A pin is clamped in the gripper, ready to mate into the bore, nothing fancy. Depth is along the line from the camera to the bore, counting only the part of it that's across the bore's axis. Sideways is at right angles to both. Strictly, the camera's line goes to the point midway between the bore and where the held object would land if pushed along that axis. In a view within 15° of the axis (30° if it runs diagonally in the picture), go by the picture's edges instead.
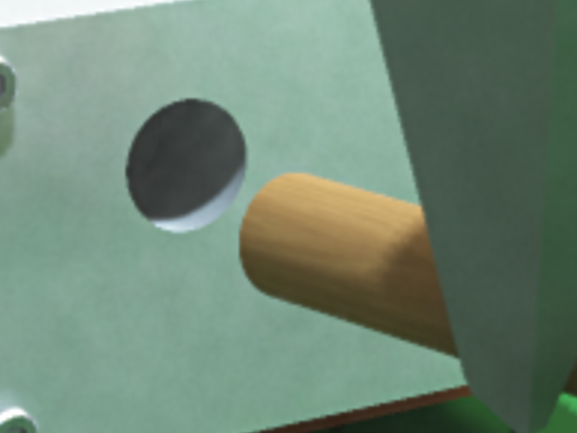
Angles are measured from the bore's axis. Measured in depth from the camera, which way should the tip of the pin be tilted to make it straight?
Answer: Away from the camera
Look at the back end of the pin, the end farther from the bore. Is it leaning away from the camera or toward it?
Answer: Away
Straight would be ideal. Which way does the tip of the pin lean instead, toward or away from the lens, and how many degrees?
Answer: Toward the lens, 8°
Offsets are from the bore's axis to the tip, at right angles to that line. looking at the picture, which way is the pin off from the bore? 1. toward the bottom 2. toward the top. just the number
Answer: 1
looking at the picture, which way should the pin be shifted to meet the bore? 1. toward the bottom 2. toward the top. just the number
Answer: 2
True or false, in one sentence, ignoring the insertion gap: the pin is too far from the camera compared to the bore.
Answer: False, it is not too far from the camera.
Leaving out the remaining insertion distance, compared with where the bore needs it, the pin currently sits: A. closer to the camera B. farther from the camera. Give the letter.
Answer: A
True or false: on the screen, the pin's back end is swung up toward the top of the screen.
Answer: True
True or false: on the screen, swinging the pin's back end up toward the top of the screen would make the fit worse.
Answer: True
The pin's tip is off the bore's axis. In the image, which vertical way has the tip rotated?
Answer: Down
